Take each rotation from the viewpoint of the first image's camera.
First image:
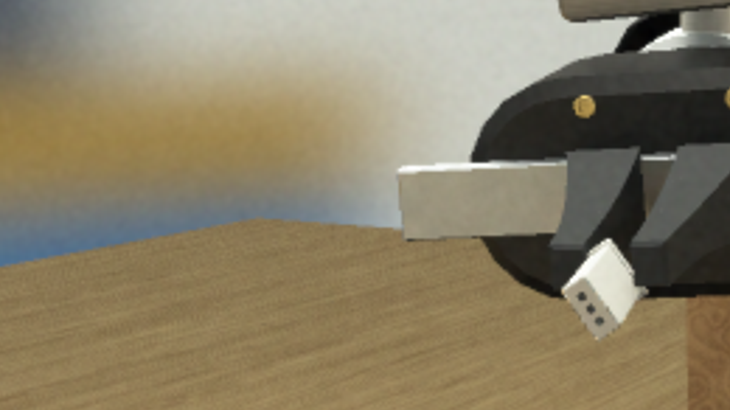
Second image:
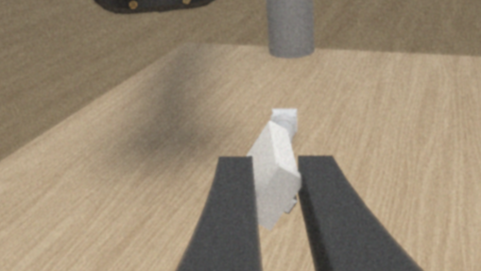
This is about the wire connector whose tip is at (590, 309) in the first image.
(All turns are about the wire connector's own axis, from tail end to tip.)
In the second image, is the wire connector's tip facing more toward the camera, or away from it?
Away
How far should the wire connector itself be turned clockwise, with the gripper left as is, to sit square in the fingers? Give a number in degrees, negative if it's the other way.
32
